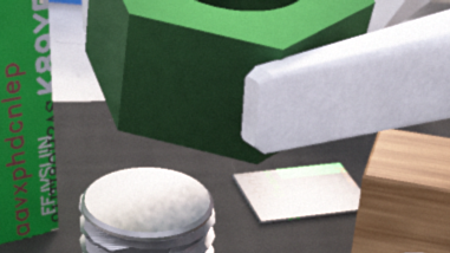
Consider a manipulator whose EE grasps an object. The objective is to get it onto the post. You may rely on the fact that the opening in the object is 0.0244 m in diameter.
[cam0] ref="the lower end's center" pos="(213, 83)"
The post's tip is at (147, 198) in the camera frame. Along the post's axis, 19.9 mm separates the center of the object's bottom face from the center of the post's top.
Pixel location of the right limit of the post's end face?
(209, 200)
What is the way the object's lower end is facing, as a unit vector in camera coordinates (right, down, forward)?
[-0.12, 0.69, 0.71]
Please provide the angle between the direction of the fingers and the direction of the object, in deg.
90°
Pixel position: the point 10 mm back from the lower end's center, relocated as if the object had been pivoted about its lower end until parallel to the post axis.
(216, 24)
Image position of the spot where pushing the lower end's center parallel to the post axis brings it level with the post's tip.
(207, 187)
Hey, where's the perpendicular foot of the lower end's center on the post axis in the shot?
(148, 92)
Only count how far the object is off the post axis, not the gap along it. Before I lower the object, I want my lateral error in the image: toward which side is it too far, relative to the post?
The right.
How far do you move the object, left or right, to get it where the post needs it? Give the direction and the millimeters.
10 mm left
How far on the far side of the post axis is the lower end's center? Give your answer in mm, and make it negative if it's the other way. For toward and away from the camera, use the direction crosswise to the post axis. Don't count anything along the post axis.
4
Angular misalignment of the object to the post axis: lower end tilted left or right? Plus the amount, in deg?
Left, 6°
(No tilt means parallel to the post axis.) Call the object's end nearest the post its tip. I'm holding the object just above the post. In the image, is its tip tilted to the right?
No
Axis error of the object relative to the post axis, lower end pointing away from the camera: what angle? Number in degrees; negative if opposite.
9
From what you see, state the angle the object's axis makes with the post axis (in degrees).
10°
